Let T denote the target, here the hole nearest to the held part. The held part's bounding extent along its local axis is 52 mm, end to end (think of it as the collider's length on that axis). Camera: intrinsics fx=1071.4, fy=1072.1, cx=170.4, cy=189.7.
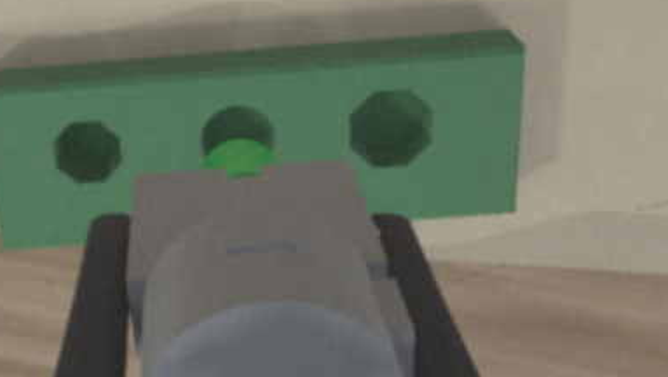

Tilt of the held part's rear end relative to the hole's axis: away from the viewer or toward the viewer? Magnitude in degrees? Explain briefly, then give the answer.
If it were straight, the held part would be seen about 25° from end-on
It's seen about 25° from end-on
Its rear end leans 25 - 25 = 0°
=> 0°
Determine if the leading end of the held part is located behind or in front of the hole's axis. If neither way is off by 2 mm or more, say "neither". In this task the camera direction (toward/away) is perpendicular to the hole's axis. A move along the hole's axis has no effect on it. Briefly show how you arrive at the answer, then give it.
Leading end at (239, 173), hole at (238, 141)
Gap along the axis ≈ 23.7 mm
Pushed straight in, it lands at (230, 109)
Its miss has a component of 32.9 px toward the viewer
Scale that way ≈ 5.99 px/mm
Offset = 32.9 / 5.99 = 5.5 mm
=> in front
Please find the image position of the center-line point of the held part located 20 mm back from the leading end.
(249, 244)
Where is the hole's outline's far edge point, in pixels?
(243, 174)
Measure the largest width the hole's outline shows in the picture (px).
74
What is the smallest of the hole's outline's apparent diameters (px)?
68
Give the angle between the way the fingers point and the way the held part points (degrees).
9
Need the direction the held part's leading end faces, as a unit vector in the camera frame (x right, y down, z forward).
[0.00, -0.43, 0.90]
